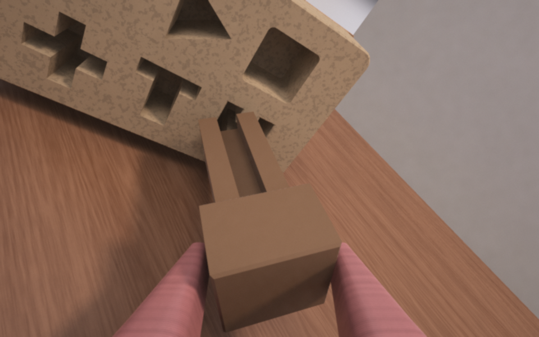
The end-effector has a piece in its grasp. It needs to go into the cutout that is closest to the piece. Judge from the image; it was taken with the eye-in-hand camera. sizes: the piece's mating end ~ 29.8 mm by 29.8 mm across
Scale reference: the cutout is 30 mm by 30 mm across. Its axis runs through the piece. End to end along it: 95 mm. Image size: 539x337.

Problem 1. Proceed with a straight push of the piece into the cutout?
Not yet. Swing the piece's tail end 12° left, pivoting on its tip. Turn it 32° clockwise, as seen from its tail end. Move the piece 6.2 mm right and 0.9 mm away from the camera. Then push it straight in.
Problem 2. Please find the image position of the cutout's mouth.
(239, 133)
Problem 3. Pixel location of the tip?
(228, 137)
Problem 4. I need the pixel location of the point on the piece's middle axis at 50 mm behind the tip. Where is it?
(248, 200)
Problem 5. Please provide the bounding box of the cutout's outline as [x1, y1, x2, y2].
[204, 104, 273, 159]
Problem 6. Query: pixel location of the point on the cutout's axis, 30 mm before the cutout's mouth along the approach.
(239, 165)
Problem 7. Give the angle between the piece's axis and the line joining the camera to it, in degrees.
36°
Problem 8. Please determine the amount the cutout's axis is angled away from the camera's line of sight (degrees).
32°
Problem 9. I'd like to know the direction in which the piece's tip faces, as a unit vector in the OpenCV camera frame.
[-0.28, -0.64, 0.71]
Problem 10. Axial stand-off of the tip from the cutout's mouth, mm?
5.3 mm
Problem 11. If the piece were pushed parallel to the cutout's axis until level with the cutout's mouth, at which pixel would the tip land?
(228, 132)
